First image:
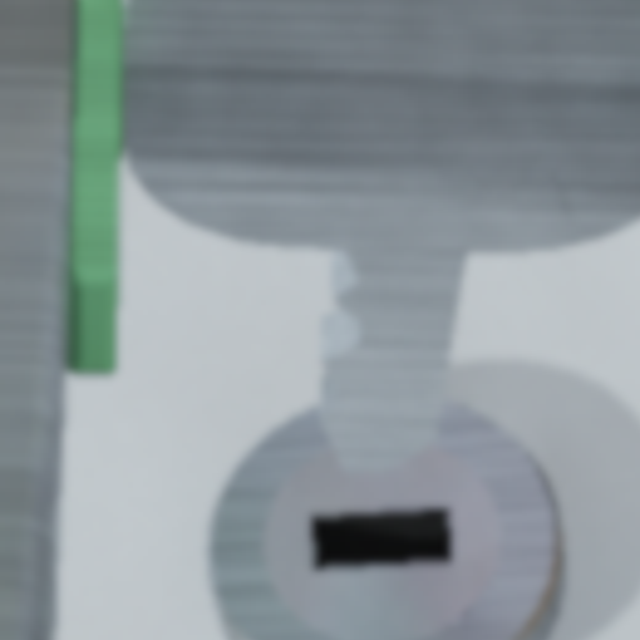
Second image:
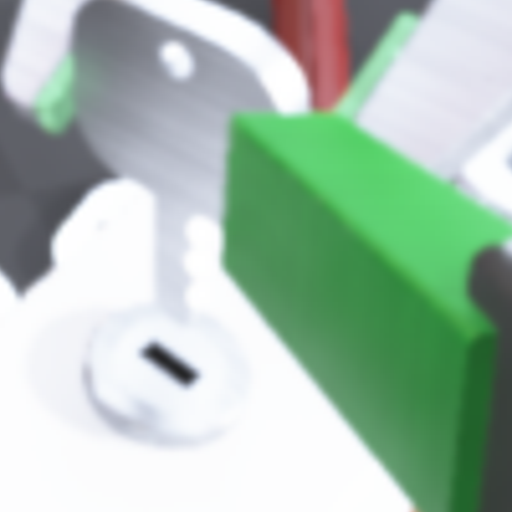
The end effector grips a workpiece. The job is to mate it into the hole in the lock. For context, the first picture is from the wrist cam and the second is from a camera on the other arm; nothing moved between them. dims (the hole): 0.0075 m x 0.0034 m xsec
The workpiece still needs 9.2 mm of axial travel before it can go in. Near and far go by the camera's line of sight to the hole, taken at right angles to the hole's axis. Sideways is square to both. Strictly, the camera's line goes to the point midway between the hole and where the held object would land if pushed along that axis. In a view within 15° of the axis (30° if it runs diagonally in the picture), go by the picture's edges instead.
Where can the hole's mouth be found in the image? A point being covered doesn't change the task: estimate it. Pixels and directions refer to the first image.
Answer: [381, 538]
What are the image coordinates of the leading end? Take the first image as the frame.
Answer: [363, 450]
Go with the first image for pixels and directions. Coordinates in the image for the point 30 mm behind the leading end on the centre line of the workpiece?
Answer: [415, 80]
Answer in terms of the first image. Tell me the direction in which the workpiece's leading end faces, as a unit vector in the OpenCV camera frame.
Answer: [0.01, 0.61, 0.79]
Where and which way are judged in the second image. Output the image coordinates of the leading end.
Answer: [183, 318]
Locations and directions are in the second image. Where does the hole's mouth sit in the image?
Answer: [169, 364]
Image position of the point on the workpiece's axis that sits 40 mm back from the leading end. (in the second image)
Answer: [185, 53]
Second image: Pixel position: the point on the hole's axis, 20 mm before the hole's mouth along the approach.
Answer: [200, 259]
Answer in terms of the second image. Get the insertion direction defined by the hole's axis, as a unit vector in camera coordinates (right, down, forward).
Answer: [0.00, 0.63, 0.78]
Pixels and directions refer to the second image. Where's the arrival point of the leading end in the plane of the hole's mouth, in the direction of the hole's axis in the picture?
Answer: [169, 365]
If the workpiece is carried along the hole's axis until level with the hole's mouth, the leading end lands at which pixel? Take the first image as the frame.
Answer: [379, 537]
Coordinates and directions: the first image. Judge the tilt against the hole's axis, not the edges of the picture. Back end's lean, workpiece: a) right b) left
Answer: a
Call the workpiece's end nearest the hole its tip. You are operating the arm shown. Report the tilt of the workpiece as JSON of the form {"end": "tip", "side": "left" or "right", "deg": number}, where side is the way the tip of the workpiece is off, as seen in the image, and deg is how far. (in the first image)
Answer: {"end": "tip", "side": "left", "deg": 10}
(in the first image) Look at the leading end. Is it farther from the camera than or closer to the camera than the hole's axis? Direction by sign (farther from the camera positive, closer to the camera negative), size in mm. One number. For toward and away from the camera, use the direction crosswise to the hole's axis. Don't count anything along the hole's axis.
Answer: 0.1
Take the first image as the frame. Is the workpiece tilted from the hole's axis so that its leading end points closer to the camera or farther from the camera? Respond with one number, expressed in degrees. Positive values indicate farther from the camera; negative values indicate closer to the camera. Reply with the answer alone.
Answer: -1
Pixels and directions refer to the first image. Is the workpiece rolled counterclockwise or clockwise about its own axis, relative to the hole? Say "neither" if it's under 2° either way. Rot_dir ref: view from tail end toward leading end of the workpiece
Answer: neither
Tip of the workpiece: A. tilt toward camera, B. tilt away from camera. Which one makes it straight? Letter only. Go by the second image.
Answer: B
